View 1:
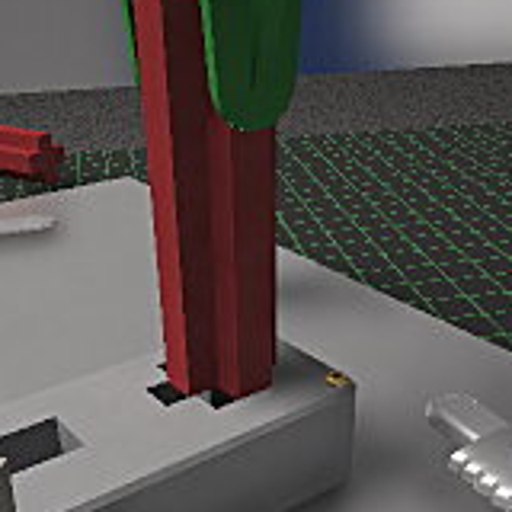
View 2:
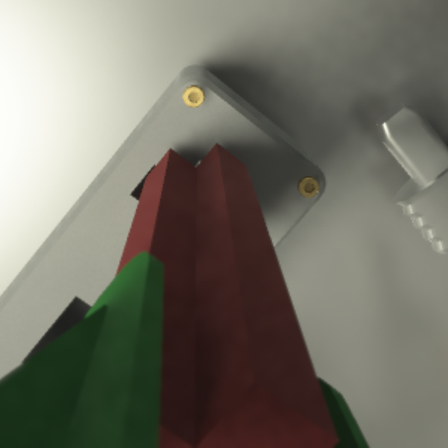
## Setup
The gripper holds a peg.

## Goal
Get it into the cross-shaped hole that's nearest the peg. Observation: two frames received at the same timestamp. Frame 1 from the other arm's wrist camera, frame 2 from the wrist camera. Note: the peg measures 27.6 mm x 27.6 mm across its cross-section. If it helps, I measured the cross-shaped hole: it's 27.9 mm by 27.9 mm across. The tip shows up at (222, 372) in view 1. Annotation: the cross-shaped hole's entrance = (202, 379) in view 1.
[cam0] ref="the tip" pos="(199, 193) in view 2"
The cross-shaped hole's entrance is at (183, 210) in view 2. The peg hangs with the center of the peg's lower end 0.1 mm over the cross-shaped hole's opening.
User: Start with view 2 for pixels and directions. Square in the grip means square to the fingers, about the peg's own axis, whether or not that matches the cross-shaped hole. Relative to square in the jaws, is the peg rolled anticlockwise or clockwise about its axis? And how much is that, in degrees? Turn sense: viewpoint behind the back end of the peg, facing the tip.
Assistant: 0.0 degrees
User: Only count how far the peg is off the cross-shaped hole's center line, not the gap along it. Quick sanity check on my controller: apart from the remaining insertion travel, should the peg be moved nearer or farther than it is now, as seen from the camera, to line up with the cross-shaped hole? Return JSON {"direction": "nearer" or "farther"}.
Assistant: {"direction": "farther"}
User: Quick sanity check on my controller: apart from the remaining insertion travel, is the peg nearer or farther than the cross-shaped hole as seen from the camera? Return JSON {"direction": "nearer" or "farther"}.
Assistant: {"direction": "nearer"}
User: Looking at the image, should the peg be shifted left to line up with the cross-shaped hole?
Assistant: Yes
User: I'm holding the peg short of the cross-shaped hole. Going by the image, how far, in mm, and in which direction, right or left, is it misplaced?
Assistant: 4 mm, right
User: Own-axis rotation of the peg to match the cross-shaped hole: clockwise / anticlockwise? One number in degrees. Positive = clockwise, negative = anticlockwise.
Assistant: 0.0
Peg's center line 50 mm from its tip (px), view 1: (214, 178)
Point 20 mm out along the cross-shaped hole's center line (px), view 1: (197, 308)
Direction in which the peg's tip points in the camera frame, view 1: [0.03, 0.84, 0.55]
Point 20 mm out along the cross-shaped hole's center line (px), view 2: (181, 243)
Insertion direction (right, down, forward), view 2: [-0.04, -0.16, 0.99]
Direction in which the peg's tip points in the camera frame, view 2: [-0.04, -0.16, 0.99]
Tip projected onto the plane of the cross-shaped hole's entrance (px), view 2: (199, 193)
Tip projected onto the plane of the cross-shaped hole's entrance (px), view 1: (222, 372)
